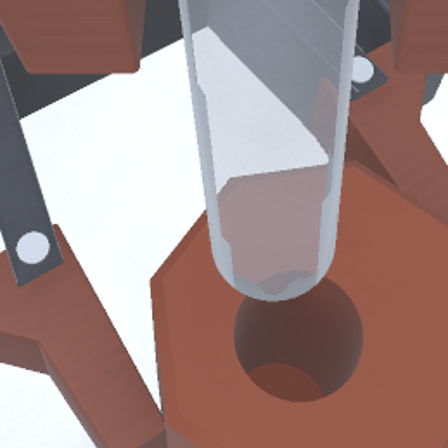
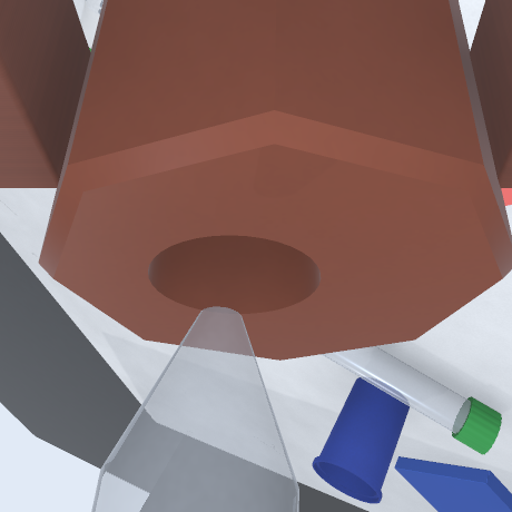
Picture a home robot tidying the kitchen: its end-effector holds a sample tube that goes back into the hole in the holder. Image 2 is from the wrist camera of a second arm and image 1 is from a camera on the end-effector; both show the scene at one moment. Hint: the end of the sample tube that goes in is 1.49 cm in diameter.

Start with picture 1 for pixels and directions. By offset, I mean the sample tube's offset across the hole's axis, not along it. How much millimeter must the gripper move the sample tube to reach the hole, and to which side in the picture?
4.6 mm to the right
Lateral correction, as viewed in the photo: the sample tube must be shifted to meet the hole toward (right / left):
Right
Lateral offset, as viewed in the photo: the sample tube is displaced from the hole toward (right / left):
Left
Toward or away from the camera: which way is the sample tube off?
Away from the camera
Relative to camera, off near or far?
Far
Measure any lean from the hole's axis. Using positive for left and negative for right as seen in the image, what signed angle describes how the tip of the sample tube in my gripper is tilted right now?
-4°
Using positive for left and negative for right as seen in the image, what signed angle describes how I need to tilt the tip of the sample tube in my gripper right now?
4°
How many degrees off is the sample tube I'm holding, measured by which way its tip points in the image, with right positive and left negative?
4°
